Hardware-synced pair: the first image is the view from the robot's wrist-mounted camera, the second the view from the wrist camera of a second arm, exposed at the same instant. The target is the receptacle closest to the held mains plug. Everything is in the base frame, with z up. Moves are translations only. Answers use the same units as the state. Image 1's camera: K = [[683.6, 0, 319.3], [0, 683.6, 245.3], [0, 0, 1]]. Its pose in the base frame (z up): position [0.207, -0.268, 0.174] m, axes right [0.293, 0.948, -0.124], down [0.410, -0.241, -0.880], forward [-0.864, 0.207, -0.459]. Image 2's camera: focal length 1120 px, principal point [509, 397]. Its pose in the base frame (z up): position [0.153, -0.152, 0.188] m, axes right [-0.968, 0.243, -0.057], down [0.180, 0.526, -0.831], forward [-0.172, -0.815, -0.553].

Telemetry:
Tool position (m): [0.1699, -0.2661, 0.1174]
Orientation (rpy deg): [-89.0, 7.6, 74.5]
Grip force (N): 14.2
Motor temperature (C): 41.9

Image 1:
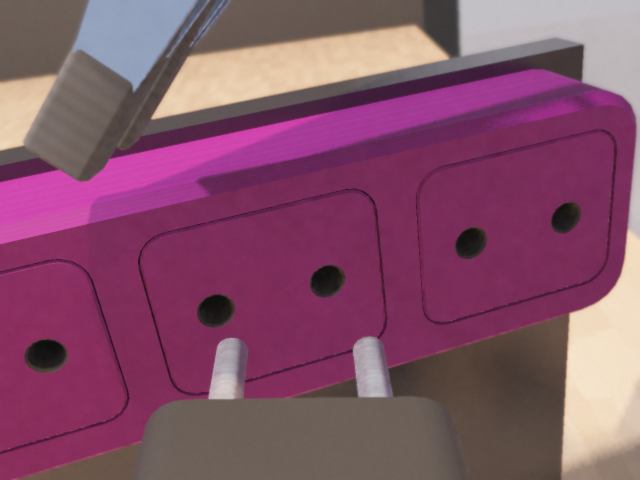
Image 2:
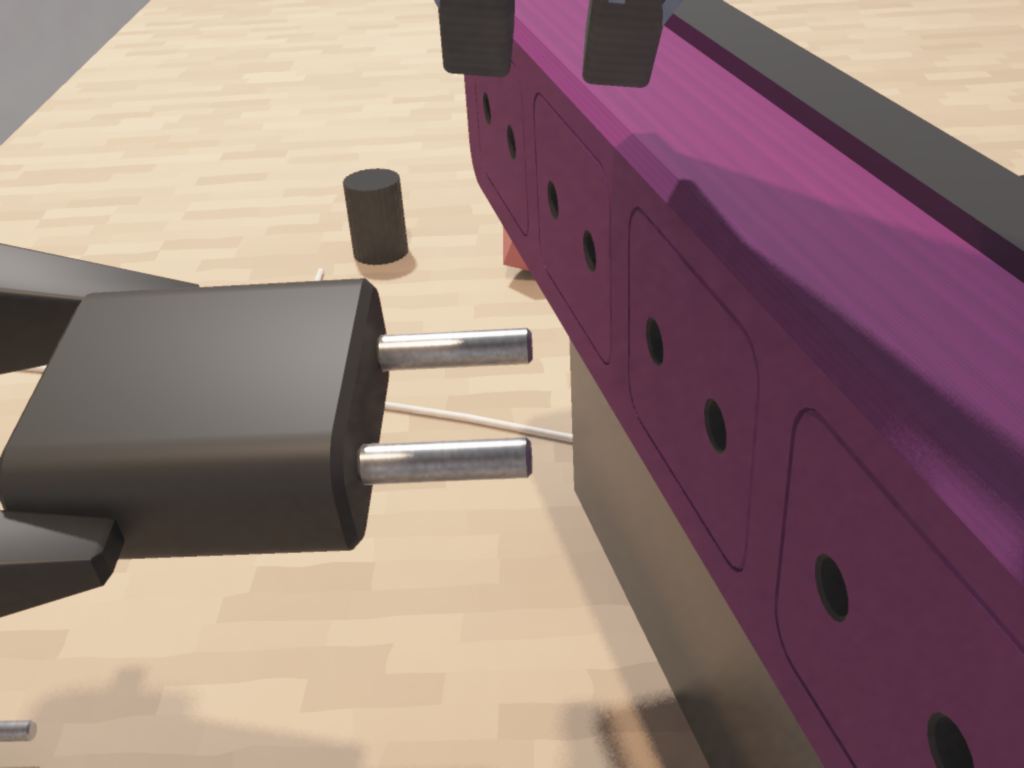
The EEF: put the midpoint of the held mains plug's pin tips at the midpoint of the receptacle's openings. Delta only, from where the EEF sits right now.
[-0.0181, 0.0001, -0.0015]
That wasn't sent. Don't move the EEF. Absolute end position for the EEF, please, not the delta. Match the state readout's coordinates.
[0.1699, -0.2661, 0.1174]
